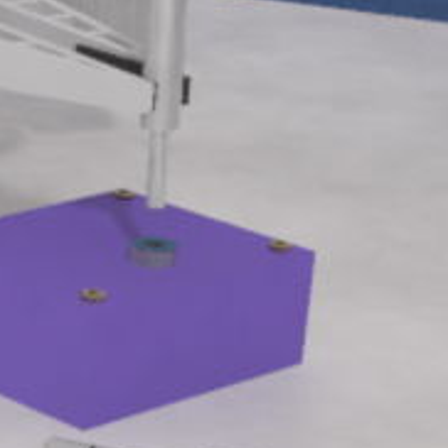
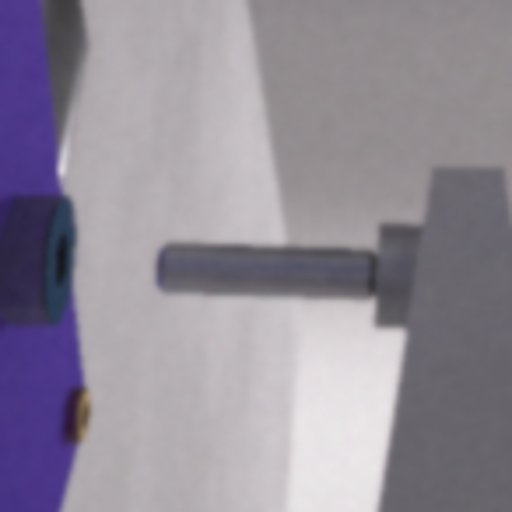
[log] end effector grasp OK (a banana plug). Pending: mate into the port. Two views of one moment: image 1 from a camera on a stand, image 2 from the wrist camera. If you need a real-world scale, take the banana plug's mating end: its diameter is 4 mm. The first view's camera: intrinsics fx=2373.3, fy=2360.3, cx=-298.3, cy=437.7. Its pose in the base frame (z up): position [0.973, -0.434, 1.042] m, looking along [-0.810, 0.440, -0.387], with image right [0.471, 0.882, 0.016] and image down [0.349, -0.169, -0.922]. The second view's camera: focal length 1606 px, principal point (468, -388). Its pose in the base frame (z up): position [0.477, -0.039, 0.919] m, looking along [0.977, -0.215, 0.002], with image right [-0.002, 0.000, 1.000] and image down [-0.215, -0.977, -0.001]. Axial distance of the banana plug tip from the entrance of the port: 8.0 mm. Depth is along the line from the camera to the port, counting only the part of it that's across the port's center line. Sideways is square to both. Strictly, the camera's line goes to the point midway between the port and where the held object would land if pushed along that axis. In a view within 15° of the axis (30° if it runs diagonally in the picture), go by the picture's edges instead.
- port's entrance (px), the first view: (154, 243)
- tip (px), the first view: (155, 208)
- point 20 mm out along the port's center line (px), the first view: (163, 153)
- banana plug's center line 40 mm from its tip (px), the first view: (166, 22)
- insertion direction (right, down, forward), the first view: [-0.02, 0.92, 0.39]
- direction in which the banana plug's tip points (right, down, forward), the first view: [0.02, 0.91, 0.41]
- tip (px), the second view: (158, 267)
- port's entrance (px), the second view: (61, 259)
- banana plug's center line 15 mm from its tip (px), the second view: (340, 273)
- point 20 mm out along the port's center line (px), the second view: (304, 258)
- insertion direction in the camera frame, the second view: [-1.00, 0.00, 0.00]
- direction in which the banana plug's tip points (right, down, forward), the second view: [-1.00, -0.04, -0.01]
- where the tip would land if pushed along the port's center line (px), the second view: (61, 267)
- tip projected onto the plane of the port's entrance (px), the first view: (151, 244)
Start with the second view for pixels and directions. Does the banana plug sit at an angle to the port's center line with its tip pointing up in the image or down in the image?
up
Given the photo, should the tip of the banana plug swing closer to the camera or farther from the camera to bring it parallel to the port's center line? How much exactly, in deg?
farther, 1 degree
